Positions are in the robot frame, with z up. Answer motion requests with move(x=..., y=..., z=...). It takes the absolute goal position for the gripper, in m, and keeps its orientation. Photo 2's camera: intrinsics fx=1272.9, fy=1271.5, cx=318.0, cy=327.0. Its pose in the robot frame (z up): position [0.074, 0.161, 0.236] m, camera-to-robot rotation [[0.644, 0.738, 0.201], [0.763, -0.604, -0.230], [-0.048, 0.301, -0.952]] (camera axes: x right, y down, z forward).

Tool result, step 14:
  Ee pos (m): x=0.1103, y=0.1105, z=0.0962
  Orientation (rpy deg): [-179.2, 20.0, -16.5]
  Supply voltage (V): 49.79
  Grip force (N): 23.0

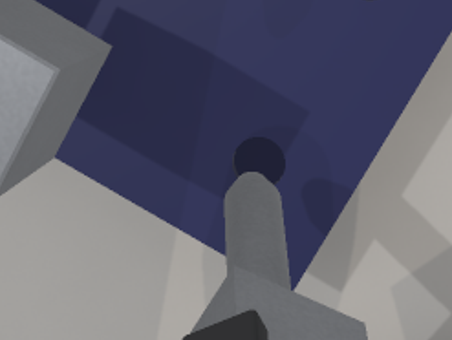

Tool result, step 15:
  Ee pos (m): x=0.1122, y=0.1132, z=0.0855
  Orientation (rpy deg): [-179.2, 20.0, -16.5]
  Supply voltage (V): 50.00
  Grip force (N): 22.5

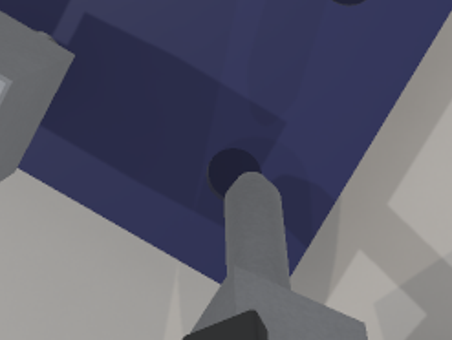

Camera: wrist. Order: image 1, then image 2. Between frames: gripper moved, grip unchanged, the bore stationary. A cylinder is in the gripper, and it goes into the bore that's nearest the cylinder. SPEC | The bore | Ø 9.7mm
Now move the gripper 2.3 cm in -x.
move(x=0.0892, y=0.1132, z=0.0855)

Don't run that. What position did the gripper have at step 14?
x=0.1103, y=0.1105, z=0.0962

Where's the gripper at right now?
x=0.1122, y=0.1132, z=0.0855

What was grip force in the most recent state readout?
22.5 N
